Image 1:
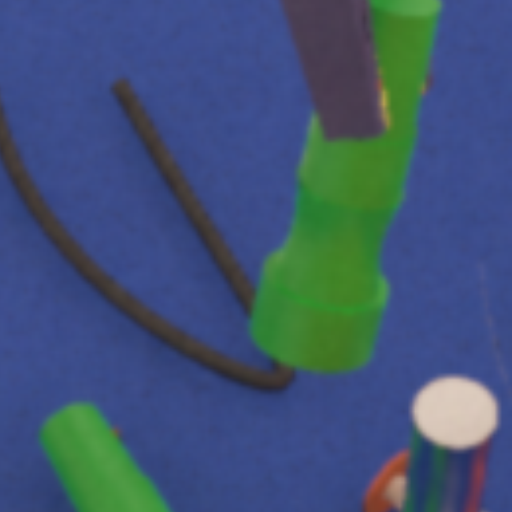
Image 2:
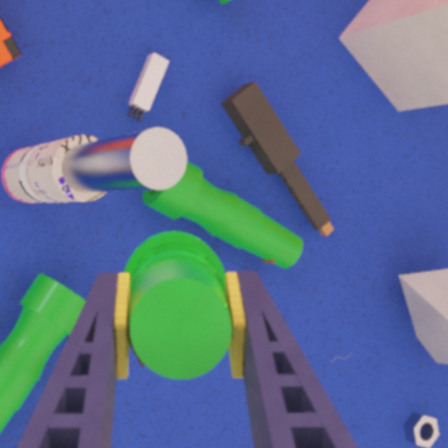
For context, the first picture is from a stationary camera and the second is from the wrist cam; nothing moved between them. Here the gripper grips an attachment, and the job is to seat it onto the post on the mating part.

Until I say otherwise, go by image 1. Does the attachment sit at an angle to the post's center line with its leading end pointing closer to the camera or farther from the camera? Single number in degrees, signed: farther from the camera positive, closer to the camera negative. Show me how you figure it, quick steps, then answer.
If it were straight, the attachment would be seen about 36° from end-on
It's seen about 60° from end-on
Its tail end leans 60 - 36 = 24° farther from the camera, so its leading end points closer to the camera
Final answer: -24

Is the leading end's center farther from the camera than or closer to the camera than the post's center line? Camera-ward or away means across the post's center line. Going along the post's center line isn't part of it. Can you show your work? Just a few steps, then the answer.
Image 1: leading end at (310, 339), post at (455, 412)
Image 2: leading end at (173, 279), post at (159, 158)
Let g be the gap along the axis, d the offset away from image 1's camera, and s the offset to the right in image 1
s ≈ -32.2 mm
In image 1 it looks 10.8 mm out along the axis: 0.57 g + 0.82 d + 0.04 s = 10.8
In image 2 it looks -0.3 mm out along the axis: 0.42 g - 0.89 d - 0.19 s = -0.3
Solving: g = 6.5 mm, d = 10.3 mm
Final answer: Farther

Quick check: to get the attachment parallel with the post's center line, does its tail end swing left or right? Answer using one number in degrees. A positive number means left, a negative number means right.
+8

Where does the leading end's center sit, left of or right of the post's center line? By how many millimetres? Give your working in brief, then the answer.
Leading end at (310, 339), post at (455, 412)
Gap along the axis ≈ 6.5 mm
Pushed straight on, it lands at (309, 357)
Its miss has a component of 151.1 px left
Scale that way ≈ 4.69 px/mm
Offset = 151.1 / 4.69 = 32.2 mm
Final answer: 32.2 mm left
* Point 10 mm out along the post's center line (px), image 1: (459, 385)
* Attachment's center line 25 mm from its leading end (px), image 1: (336, 238)
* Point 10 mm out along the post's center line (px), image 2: (174, 156)
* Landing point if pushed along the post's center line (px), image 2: (163, 277)
